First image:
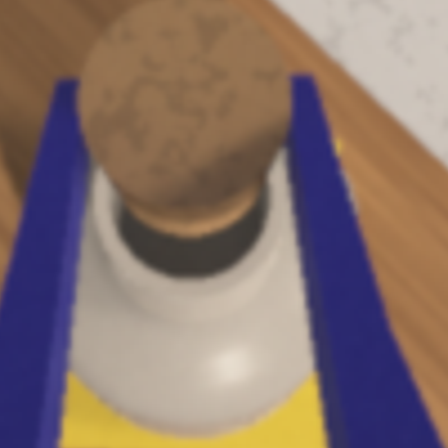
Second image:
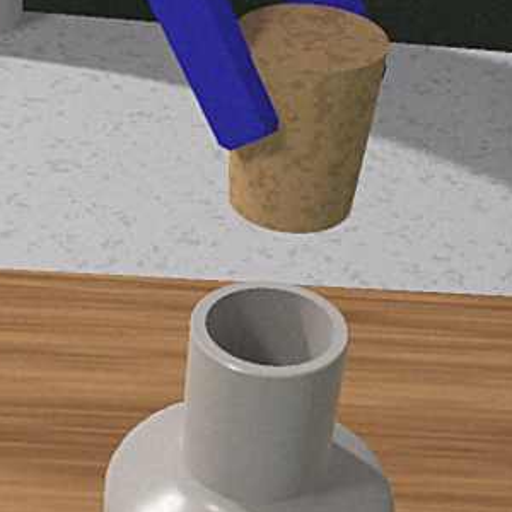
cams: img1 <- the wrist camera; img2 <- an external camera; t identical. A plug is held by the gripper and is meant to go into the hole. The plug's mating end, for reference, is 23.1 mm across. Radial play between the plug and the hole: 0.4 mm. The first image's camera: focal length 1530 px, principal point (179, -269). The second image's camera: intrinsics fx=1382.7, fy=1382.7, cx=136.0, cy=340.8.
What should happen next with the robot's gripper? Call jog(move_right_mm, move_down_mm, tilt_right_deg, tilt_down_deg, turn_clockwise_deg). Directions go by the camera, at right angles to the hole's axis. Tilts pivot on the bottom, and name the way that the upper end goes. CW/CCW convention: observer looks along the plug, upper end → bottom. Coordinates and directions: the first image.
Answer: jog(0.0, 0.8, 0, 0, 0)
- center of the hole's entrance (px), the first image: (189, 195)
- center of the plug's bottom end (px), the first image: (188, 151)
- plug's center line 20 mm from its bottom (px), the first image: (186, 118)
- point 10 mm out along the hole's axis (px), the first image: (189, 183)
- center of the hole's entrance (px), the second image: (270, 325)
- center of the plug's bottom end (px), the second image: (289, 199)
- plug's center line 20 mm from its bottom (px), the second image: (303, 94)
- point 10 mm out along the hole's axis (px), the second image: (275, 281)
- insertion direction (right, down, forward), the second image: [-0.04, 0.79, 0.61]
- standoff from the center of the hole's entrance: 2.76 cm
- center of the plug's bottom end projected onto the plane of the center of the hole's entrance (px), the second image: (273, 327)
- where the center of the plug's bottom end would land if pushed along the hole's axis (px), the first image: (189, 189)
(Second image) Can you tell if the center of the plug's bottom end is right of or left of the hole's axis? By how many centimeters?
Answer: 0.07 cm right
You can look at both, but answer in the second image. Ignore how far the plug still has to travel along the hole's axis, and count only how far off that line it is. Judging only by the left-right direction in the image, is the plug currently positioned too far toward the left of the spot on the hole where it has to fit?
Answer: No
